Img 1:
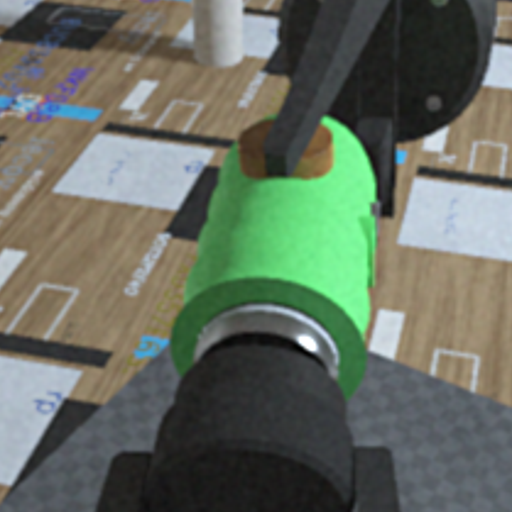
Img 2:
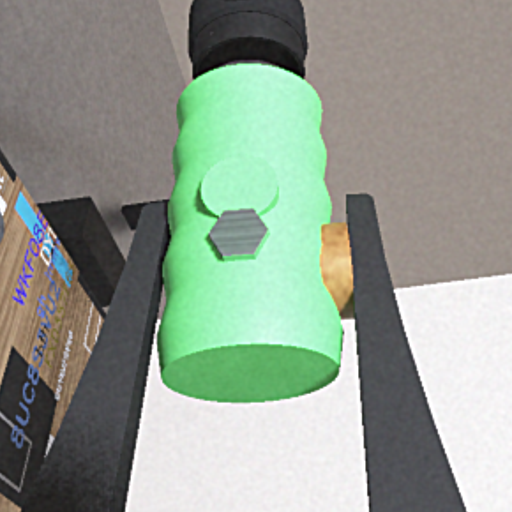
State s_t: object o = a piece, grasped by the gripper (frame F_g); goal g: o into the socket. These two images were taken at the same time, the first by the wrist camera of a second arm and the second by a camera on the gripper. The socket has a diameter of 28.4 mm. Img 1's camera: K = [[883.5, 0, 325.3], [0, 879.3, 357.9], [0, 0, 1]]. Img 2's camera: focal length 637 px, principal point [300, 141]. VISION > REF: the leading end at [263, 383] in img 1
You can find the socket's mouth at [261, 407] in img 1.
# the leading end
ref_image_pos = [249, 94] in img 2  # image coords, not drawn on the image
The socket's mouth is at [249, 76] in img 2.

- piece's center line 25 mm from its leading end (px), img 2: [250, 168]
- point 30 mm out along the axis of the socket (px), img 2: [252, 165]
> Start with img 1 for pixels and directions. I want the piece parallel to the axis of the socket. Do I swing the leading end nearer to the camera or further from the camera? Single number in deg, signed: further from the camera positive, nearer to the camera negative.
1
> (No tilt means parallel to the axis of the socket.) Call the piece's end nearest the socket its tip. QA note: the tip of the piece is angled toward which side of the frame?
Left
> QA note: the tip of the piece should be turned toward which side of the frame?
Right
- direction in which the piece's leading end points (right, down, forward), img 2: [-0.05, -0.79, 0.62]
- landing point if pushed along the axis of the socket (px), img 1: [260, 408]
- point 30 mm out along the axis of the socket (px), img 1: [273, 303]
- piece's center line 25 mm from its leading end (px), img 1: [277, 301]
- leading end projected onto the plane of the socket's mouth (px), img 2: [248, 76]
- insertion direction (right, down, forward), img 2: [-0.07, -0.80, 0.59]
